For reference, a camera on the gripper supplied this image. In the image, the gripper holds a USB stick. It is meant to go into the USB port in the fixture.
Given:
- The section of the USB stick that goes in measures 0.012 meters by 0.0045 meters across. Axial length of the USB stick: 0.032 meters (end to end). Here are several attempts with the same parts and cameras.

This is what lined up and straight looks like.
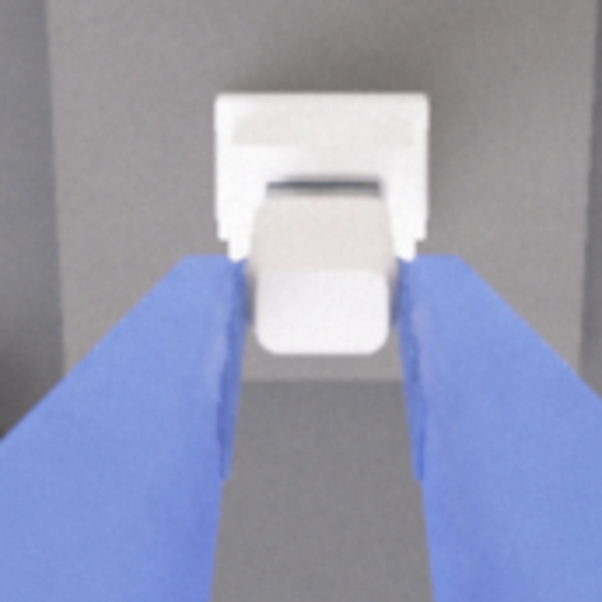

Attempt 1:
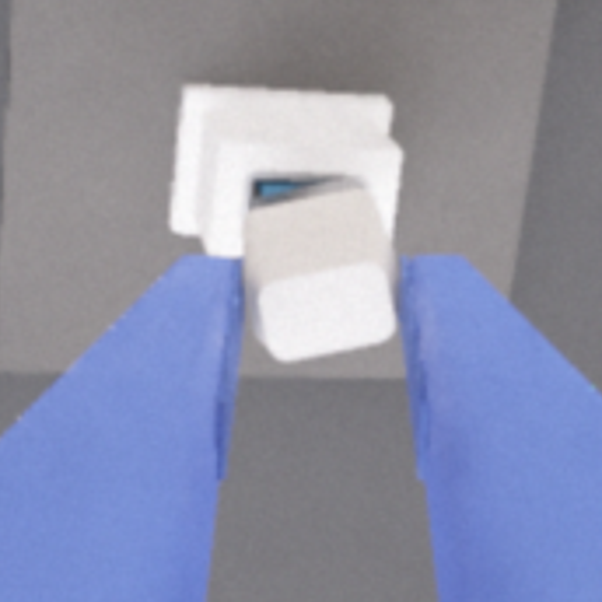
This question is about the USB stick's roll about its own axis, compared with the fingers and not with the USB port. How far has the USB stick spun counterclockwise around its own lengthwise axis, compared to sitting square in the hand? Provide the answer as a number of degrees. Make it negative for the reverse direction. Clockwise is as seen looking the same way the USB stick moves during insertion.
11
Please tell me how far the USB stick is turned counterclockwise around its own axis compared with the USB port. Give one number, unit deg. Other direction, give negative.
17
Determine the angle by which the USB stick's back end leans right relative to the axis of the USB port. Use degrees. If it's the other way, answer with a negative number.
-9
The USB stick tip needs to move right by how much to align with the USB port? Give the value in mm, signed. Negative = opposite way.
0.0
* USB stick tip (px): (307, 205)

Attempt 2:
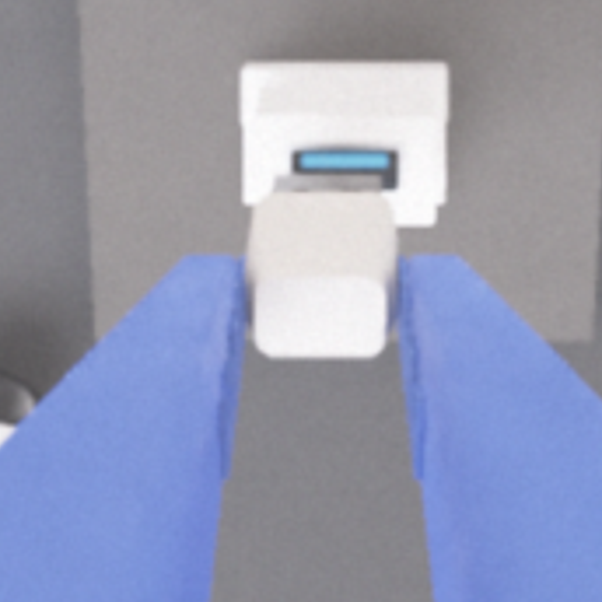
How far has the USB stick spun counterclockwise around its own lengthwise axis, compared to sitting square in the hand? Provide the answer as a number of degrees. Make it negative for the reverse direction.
0
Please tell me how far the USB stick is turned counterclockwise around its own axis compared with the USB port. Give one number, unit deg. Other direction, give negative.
0
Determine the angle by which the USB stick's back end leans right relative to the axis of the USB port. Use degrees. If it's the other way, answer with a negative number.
-1
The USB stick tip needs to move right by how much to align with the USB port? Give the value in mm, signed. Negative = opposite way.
2.0
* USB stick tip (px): (326, 192)

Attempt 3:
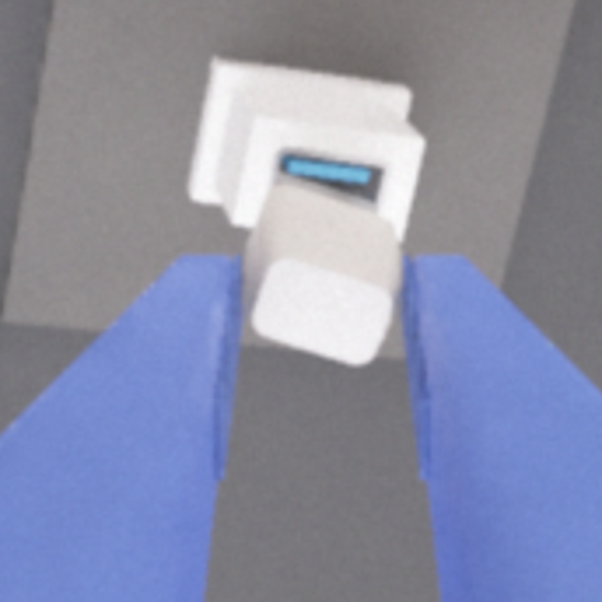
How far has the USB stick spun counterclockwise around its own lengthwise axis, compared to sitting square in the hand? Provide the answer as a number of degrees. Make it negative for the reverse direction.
-19
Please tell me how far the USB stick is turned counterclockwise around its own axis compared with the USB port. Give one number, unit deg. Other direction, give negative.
-7
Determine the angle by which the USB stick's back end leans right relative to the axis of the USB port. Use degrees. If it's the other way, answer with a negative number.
-14
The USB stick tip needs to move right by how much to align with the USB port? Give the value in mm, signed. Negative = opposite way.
3.0
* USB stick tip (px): (322, 205)
